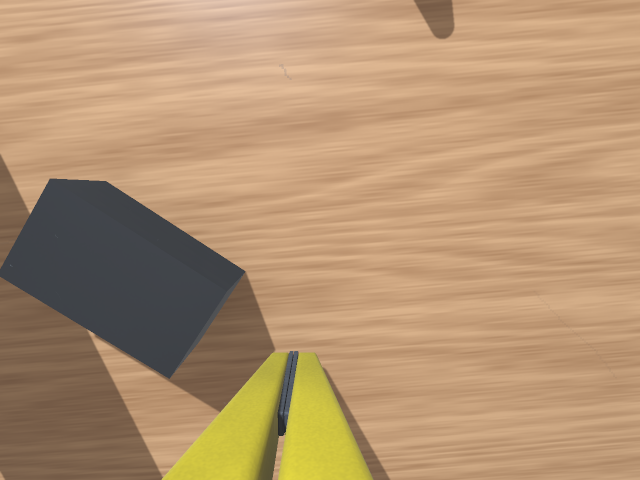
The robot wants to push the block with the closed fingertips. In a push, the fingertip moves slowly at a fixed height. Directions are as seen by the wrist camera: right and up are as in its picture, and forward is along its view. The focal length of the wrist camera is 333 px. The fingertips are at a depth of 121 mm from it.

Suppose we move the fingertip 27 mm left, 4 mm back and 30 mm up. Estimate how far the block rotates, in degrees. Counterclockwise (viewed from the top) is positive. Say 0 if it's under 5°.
13

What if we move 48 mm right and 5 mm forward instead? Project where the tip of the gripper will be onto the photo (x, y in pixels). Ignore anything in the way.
(421, 355)

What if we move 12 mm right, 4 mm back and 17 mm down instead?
(326, 411)
